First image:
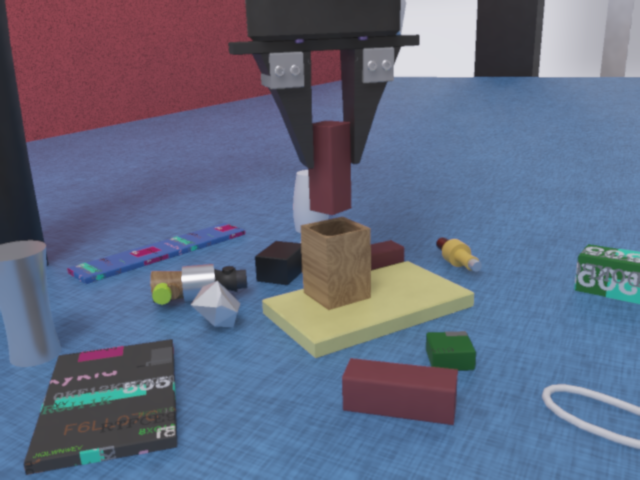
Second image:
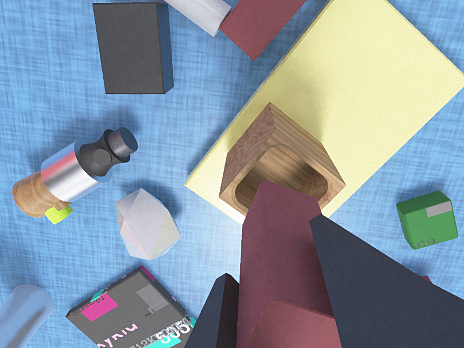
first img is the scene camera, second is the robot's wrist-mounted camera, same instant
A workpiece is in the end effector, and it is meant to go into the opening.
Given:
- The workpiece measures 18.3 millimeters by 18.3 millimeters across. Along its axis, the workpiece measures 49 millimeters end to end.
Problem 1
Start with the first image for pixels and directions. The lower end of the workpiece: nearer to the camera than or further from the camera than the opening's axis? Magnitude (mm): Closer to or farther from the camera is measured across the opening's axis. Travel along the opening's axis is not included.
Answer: nearer, 1.5 mm

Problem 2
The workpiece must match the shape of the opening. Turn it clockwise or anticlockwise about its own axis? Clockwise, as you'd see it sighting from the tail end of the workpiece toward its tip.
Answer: clockwise

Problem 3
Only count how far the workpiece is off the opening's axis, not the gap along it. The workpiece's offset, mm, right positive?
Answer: -2.1 mm

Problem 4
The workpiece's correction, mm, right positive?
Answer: 2.1 mm

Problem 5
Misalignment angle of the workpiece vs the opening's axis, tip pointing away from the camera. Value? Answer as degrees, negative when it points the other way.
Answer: 0

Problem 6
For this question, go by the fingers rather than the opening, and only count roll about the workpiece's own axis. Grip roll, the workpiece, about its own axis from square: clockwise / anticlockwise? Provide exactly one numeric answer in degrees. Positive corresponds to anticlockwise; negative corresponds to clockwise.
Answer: +32
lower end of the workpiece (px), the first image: [330, 209]
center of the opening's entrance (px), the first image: [334, 226]
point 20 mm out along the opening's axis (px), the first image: [334, 193]
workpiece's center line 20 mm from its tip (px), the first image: [329, 175]
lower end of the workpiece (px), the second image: [278, 213]
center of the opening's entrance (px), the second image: [281, 191]
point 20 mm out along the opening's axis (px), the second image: [286, 222]
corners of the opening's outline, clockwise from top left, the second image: [276, 140], [335, 186], [285, 236], [228, 196]
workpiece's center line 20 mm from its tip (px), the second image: [284, 252]
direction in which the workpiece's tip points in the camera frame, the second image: [0.05, -0.39, 0.92]
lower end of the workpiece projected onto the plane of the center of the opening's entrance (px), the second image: [276, 197]
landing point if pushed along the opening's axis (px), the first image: [331, 227]
